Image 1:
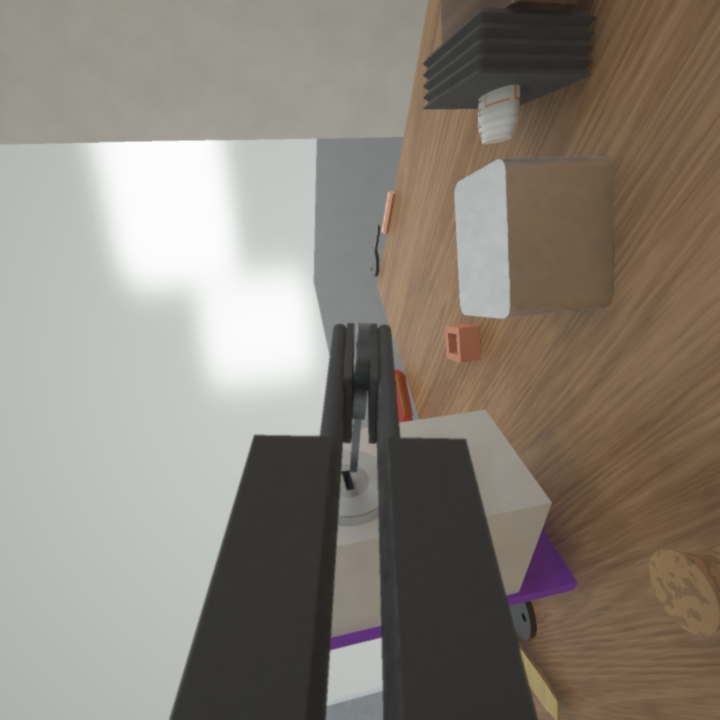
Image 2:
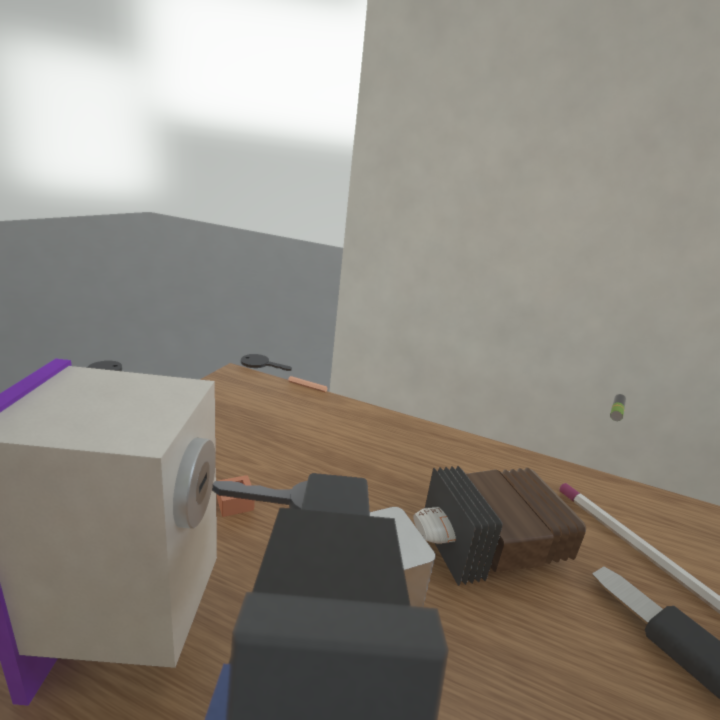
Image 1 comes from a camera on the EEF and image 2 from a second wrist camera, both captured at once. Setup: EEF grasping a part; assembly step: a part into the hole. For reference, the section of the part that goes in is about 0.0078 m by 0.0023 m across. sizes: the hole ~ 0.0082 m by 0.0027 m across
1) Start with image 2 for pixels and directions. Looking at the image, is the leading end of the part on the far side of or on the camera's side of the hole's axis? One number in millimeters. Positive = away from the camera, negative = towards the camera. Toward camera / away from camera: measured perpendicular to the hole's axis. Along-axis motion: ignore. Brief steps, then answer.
Image 2: tip at (213, 485), hole at (202, 482)
Image 1: tip at (353, 469), hole at (348, 480)
Let g be the gap along the axis, d the offset away from image 2's camera, and s the offset downward in image 2
s ≈ 0.7 mm
In image 2 it looks 3.4 mm out along the axis: 0.97 g + 0.25 d = 3.4
In image 1 it looks 3.2 mm out along the axis: 0.66 g + 0.66 d - 0.35 s = 3.2
Solving: g = 2.9 mm, d = 2.3 mm
=> +2.3
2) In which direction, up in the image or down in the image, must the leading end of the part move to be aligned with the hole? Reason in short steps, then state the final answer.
Tip at (213, 485), hole at (202, 482)
Gap along the axis ≈ 2.9 mm
Pushed straight in, it lands at (204, 485)
Its miss has a component of 2.2 px down in the image
Scale that way ≈ 3.2 px/mm
Offset = 2.2 / 3.2 = 0.7 mm
=> up
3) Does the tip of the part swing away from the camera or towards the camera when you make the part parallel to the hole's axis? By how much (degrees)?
2 degrees away
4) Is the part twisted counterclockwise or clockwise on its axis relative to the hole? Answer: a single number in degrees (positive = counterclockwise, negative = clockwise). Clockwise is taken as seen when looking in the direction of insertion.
-14
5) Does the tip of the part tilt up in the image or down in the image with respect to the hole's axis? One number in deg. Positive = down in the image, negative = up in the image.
-2
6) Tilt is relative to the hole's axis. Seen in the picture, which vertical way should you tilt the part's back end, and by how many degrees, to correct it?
Up, 2°
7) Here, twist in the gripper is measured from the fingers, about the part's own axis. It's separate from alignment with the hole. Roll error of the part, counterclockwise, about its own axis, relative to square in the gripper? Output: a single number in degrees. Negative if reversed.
0
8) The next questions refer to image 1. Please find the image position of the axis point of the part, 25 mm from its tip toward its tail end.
(357, 409)
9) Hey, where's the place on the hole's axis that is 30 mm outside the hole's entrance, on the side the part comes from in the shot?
(348, 407)
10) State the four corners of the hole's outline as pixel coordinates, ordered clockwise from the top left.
(341, 471), (349, 470), (355, 489), (346, 490)
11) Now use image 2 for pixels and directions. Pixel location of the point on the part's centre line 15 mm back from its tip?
(258, 492)
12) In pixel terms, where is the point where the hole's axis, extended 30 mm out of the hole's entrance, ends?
(295, 491)
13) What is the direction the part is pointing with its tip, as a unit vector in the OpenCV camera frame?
[-0.99, -0.15, -0.06]
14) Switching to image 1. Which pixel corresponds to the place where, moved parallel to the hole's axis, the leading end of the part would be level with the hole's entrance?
(353, 476)
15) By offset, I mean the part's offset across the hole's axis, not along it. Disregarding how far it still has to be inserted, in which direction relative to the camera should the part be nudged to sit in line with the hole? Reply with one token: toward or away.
toward
